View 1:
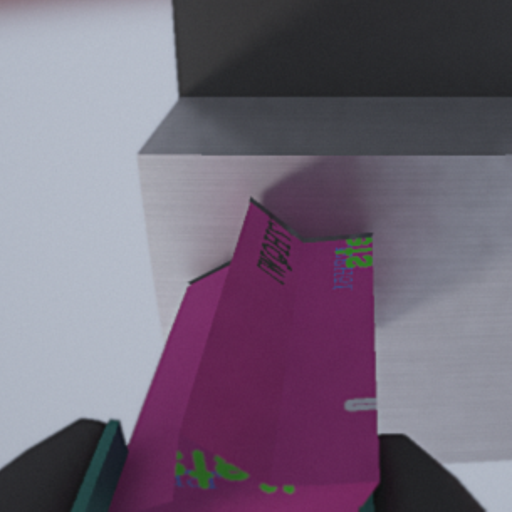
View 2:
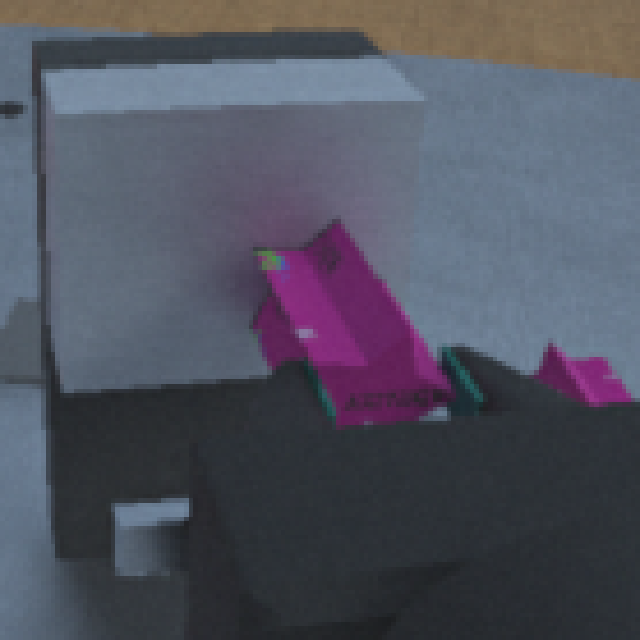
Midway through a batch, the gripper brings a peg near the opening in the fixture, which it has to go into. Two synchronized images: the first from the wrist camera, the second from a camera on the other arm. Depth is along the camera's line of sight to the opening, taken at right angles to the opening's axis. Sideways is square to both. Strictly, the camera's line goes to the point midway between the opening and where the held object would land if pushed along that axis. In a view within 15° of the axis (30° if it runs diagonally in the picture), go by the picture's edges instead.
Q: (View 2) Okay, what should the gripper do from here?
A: It's lined up and straight, so guide it straight in.
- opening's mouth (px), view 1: (288, 285)
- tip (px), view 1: (288, 289)
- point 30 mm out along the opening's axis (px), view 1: (269, 410)
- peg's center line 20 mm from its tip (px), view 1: (275, 367)
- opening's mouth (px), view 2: (311, 284)
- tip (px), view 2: (312, 287)
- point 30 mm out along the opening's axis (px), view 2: (348, 350)
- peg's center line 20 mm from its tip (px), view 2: (337, 330)
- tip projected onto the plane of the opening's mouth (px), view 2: (311, 284)
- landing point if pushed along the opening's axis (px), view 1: (288, 285)

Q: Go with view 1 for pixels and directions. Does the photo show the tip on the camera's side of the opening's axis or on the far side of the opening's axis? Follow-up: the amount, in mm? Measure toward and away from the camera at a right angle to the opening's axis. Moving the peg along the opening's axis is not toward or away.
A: 0.0 mm

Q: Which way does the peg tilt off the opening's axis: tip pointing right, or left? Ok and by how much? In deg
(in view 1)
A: 0°
